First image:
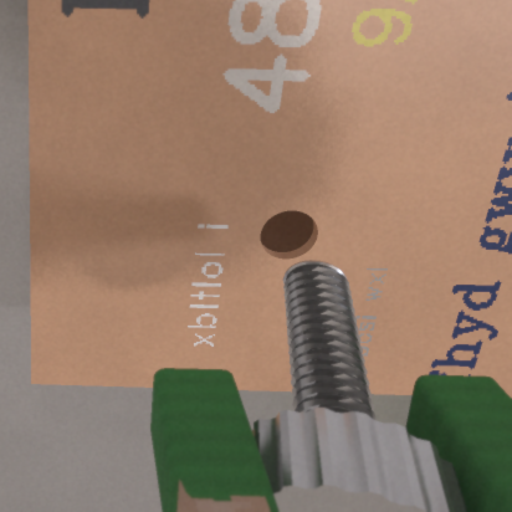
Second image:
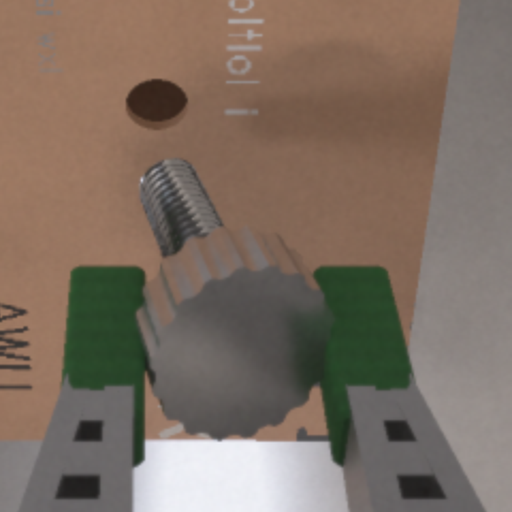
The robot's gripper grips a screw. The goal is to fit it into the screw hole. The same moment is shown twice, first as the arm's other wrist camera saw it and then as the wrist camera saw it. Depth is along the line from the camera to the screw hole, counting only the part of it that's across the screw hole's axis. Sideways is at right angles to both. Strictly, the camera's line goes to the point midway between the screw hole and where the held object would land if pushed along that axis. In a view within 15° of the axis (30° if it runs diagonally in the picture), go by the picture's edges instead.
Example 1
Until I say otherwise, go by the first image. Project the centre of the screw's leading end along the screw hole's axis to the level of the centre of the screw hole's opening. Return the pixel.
(282, 223)
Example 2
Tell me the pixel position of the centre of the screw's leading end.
(315, 279)
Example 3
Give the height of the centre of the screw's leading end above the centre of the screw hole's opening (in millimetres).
12.5 mm
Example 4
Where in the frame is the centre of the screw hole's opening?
(289, 235)
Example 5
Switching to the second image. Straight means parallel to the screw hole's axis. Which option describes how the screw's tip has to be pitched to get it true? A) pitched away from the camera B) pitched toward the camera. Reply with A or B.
B
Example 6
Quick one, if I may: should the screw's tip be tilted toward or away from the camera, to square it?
Toward
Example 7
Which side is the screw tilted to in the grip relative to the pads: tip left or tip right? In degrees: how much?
Left, 13.9°
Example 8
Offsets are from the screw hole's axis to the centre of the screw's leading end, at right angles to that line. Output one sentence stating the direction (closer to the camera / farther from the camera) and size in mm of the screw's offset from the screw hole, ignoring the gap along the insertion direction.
The screw is 2.0 mm farther from the camera.
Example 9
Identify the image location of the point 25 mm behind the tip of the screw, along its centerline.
(231, 323)
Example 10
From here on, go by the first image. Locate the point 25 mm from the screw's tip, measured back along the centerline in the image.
(344, 494)
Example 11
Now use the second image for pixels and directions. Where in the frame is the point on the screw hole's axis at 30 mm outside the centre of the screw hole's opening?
(158, 291)
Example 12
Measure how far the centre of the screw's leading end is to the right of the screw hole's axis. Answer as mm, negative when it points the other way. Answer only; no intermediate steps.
1.3
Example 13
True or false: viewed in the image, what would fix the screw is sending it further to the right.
False
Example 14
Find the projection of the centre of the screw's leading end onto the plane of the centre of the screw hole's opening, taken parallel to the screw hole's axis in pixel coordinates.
(166, 116)
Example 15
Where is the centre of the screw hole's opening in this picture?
(156, 104)
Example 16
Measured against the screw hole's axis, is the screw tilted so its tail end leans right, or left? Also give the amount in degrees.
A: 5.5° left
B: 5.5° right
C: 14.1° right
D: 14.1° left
C
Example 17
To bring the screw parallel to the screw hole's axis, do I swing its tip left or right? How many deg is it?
Right, 14.1°
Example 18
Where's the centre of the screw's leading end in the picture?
(167, 184)
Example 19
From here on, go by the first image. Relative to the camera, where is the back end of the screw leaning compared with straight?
Away from the camera
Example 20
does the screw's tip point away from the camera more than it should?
no
